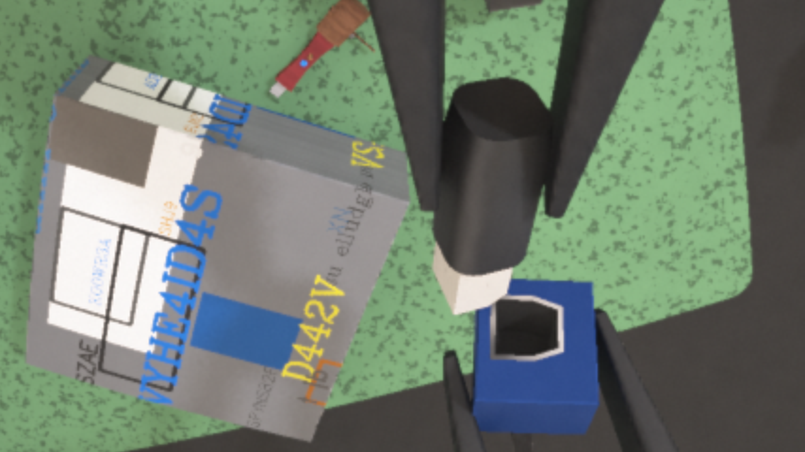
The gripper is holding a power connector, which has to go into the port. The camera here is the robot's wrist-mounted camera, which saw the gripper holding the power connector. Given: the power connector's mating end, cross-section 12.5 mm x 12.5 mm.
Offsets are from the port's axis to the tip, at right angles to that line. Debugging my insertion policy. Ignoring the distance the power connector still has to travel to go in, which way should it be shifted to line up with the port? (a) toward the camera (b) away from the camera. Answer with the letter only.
a
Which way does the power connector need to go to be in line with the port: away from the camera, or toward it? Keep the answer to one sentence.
It needs to go toward the camera.
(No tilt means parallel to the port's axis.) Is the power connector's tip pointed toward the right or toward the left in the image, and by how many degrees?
Toward the left, 3.0°
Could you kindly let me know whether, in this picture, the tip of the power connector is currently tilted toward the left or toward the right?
The tip is tilted toward the left.
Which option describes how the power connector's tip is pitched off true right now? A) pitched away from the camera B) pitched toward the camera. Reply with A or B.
B
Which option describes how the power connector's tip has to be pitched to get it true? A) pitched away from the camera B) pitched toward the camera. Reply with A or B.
A
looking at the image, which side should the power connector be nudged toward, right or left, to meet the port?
right
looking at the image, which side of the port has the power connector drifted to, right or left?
left
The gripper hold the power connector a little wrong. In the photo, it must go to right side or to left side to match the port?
Right side
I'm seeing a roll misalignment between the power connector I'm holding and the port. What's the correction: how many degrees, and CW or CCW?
23.1° CW
